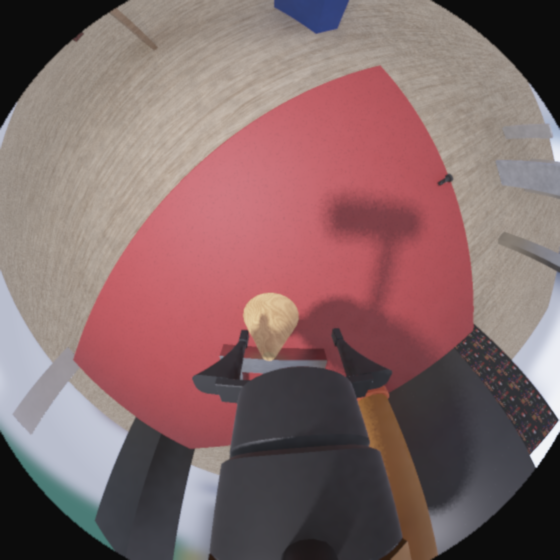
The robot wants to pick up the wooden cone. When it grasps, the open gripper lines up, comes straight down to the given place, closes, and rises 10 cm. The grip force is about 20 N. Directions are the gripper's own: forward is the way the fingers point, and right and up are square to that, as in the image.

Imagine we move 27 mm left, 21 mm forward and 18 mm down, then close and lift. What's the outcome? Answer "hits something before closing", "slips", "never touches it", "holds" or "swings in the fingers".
slips
